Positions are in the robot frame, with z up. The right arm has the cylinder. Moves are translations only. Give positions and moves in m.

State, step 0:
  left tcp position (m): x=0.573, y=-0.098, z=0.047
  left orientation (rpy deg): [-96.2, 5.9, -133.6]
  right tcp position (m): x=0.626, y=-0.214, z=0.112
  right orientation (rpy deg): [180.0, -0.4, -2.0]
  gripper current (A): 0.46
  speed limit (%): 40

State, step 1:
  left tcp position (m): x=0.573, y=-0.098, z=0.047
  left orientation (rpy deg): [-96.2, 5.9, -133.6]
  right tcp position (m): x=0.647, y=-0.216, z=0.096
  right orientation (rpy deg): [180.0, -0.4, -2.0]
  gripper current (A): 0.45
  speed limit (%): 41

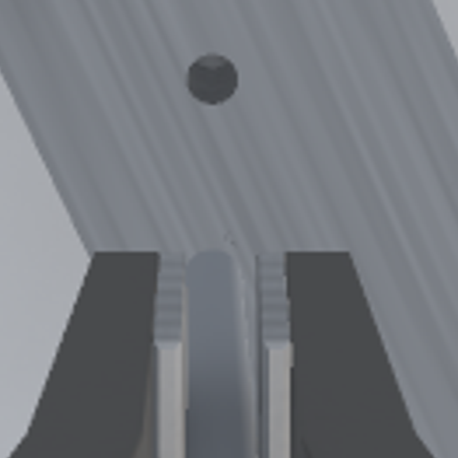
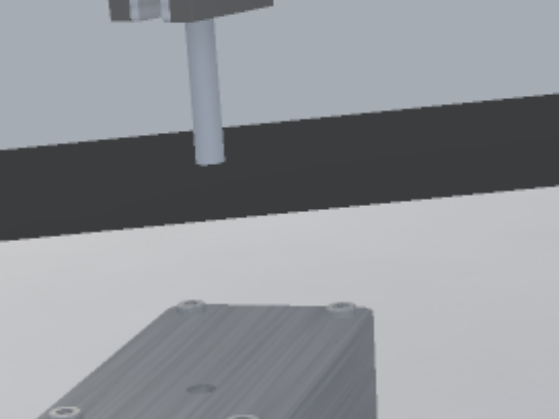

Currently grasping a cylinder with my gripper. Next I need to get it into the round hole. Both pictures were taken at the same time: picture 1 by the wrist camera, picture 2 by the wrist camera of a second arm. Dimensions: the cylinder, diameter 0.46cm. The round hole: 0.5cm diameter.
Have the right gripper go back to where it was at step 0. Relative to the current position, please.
x=-0.021, y=0.002, z=0.016
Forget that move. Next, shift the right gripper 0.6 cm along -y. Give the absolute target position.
x=0.647, y=-0.222, z=0.096
